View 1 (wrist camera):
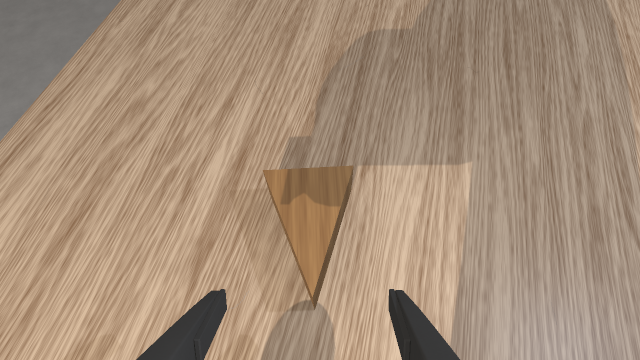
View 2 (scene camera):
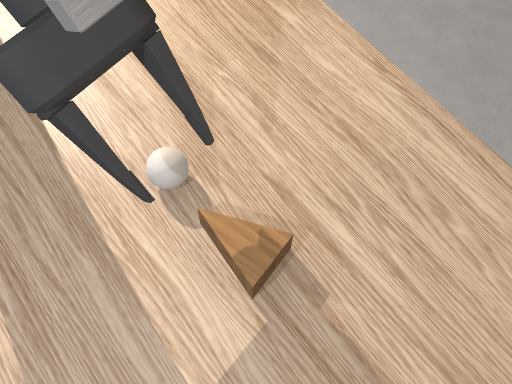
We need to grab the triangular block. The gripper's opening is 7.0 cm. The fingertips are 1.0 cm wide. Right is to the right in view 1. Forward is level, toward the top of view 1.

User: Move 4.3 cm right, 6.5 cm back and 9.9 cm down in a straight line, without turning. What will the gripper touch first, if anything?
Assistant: The ball
